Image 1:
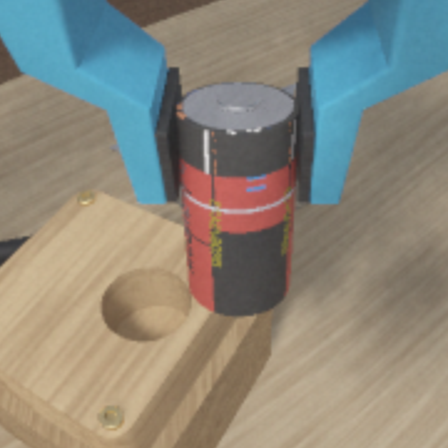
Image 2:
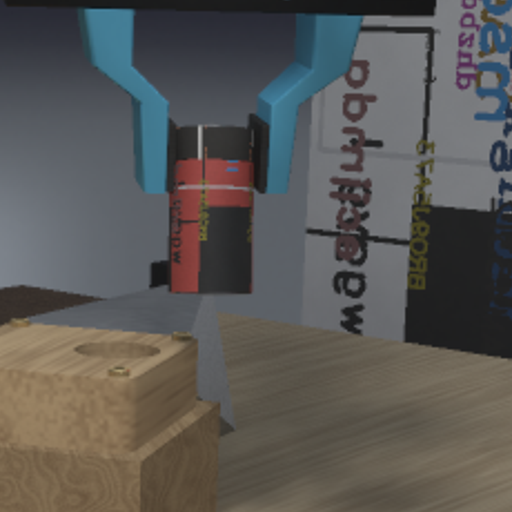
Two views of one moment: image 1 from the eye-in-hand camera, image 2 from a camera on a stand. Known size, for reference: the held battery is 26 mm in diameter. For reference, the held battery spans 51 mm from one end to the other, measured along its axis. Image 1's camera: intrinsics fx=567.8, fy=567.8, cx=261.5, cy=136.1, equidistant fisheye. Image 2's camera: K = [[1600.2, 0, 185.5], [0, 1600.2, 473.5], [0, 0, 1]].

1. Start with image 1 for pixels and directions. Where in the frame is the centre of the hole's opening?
[145, 302]

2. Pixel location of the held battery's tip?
[239, 281]

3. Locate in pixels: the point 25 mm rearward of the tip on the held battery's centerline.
[238, 202]

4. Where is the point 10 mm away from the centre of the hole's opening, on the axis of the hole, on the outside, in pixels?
[140, 282]

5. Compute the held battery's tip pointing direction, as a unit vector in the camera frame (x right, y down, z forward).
[-0.02, 0.88, 0.47]

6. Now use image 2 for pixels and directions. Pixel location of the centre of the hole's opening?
[117, 350]

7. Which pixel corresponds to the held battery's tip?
[210, 294]

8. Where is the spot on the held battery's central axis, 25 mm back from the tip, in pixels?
[211, 212]

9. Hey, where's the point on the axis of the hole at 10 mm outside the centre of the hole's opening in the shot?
[117, 318]

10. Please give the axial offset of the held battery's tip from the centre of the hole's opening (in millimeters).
19

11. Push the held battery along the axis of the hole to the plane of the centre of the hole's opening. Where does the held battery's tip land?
[208, 353]

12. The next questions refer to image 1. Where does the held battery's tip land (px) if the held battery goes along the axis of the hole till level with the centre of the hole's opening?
[240, 321]

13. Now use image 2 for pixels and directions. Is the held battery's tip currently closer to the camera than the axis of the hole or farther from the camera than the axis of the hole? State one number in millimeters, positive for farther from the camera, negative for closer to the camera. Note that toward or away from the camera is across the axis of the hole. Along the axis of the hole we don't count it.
-1

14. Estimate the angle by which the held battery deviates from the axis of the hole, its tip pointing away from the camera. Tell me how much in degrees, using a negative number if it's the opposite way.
-10

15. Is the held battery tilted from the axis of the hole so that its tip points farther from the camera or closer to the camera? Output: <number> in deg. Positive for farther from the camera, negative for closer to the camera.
-10

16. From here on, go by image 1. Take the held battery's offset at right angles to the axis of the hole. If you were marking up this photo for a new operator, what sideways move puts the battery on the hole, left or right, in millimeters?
Left, 26 mm

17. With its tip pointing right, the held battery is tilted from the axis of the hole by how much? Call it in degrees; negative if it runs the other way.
-3

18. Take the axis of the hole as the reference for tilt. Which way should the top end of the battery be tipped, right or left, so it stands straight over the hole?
It should be tipped left.
